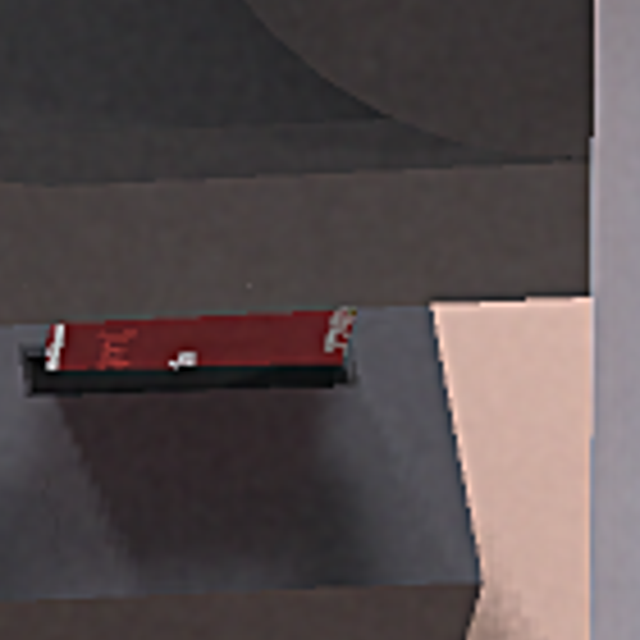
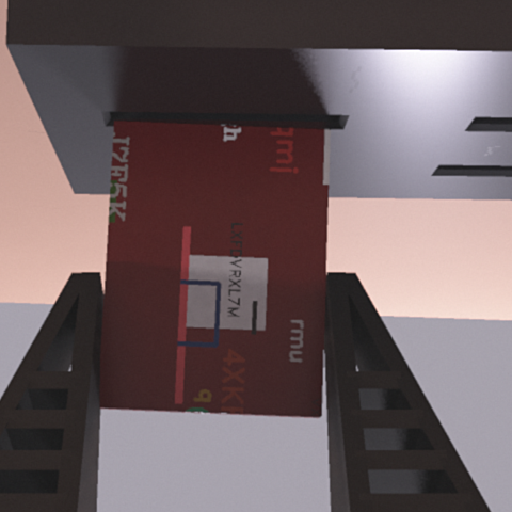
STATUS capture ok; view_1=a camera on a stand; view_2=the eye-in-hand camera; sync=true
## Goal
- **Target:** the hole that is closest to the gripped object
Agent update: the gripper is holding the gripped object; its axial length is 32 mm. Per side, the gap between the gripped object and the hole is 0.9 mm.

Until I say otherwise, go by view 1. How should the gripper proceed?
It's lined up and straight, so guide it straight in.
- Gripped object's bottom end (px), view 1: [193, 357]
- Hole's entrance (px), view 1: [189, 365]
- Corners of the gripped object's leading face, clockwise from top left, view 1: [44, 349], [337, 342], [341, 364], [47, 371]
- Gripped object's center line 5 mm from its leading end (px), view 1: [202, 321]
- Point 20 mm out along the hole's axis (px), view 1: [218, 218]
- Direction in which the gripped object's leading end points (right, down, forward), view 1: [-0.10, 0.62, 0.78]
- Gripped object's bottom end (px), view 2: [222, 126]
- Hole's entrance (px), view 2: [225, 120]
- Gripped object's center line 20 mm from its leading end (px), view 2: [214, 303]
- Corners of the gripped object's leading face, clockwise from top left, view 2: [114, 119], [330, 128], [328, 133], [115, 124]
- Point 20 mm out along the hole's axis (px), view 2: [223, 298]
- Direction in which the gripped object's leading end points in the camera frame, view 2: [0.04, -0.99, 0.14]
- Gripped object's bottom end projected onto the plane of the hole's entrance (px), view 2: [222, 122]
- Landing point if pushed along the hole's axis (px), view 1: [192, 360]
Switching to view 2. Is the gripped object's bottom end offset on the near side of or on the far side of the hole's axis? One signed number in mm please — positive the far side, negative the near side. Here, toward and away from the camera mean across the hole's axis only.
0.5
